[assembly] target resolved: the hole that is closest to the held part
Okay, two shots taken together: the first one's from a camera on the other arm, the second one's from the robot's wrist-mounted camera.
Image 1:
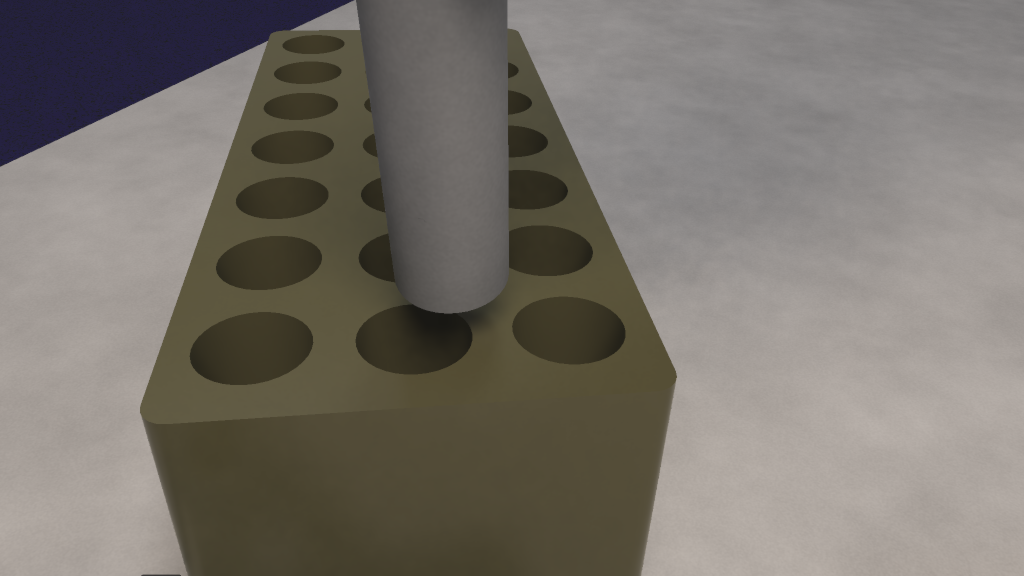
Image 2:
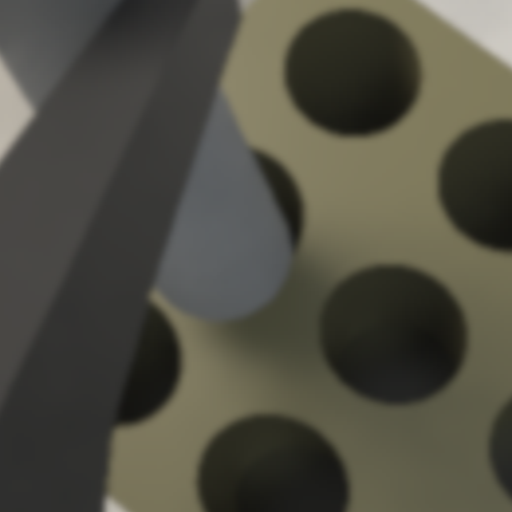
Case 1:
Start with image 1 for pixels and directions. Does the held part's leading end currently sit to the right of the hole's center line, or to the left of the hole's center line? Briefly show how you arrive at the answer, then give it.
Tip at (452, 277), hole at (414, 337)
Gap along the axis ≈ 9.9 mm
Pushed straight in, it lands at (452, 320)
Its miss has a component of 38.8 px right
Scale that way ≈ 5.27 px/mm
Offset = 38.8 / 5.27 = 7.4 mm
Answer: right
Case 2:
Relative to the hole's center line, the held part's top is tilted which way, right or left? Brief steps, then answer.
Tip at (452, 277)
50 mm back along its center line: (434, 28)
If it were straight, that would be at (448, 5)
The difference has a component of 16.2 px left
At about 6.71 px/mm, that's 16.2 / 6.71 = 2.4 mm
Its top leans asin(2.4 / 50) = 3° that way, so its tip points right
Answer: left
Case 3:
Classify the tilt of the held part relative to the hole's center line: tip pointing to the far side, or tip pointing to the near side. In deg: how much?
far side, 11 degrees
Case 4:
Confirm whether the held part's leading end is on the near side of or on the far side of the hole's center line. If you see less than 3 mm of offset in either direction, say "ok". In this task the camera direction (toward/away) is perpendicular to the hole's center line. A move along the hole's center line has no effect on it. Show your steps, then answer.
Image 1: tip at (452, 277), hole at (414, 337)
Image 2: tip at (219, 254), hole at (233, 211)
Let g be the gap along the axis, d the offset away from image 1's camera, and s the offset to the right in image 1
s ≈ 7.4 mm
In image 1 it looks 10.8 mm out along the axis: 0.8 g + 0.6 d - 0.02 s = 10.8
In image 2 it looks -5.0 mm out along the axis: 0.26 g - 0.86 d - 0.43 s = -5.0
Solving: g = 9.9 mm, d = 5.1 mm
Answer: far side
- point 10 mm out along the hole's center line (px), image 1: (412, 293)
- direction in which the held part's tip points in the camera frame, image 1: [0.00, 0.71, 0.70]
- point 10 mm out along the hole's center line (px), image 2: (225, 195)
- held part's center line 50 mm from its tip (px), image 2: (126, 91)
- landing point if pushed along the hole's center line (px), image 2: (226, 268)
